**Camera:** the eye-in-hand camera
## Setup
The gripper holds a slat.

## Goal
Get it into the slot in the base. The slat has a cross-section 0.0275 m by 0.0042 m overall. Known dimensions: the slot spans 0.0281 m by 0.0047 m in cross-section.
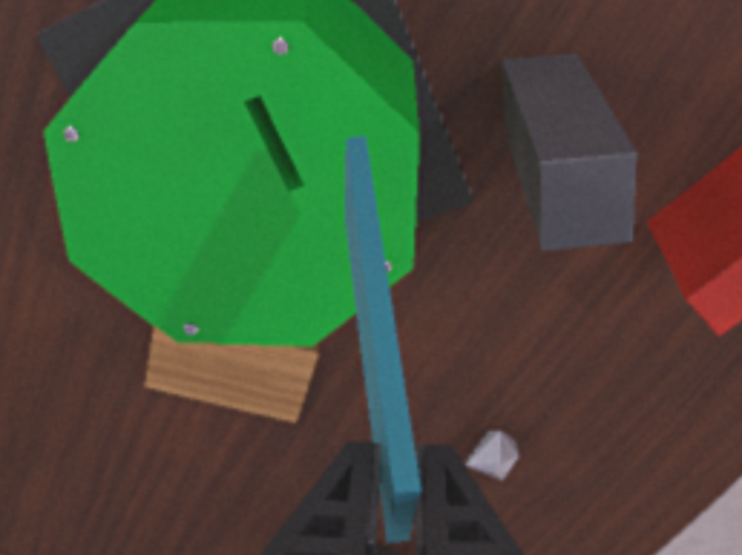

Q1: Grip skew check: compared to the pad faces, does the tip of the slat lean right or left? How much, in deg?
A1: 10° left
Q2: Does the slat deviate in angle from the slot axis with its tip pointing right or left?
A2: Left
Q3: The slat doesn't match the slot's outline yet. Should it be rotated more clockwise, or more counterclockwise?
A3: It should be rotated more counterclockwise.
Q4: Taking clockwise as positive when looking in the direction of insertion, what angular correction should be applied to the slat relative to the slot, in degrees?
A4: -22°
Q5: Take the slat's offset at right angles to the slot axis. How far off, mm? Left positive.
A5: -20 mm
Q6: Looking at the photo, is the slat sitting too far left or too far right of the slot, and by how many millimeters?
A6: Too far right, 20 mm
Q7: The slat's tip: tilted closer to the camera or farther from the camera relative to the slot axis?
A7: Closer
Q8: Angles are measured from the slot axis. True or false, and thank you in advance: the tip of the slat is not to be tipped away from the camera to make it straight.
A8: False
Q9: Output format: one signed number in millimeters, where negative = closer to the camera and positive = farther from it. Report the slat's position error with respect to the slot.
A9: -10
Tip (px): (354, 180)
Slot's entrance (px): (274, 144)
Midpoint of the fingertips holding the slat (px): (399, 456)
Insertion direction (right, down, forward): [-0.02, -0.51, 0.86]
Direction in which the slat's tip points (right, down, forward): [-0.14, -0.77, 0.62]
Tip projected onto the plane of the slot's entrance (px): (358, 122)
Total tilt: 21°
